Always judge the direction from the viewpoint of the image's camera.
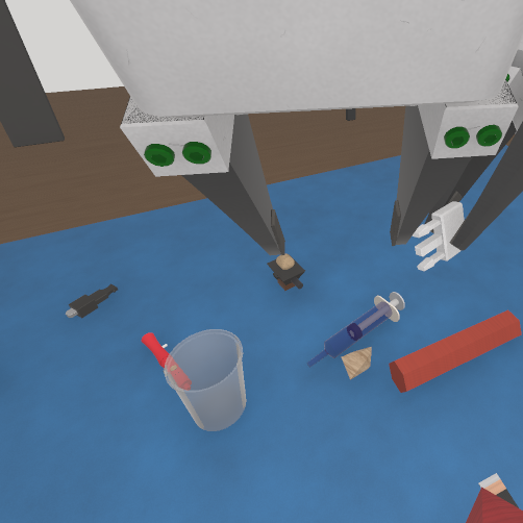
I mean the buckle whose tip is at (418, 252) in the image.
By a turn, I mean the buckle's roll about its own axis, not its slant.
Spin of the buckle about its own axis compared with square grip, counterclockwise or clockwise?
Counterclockwise
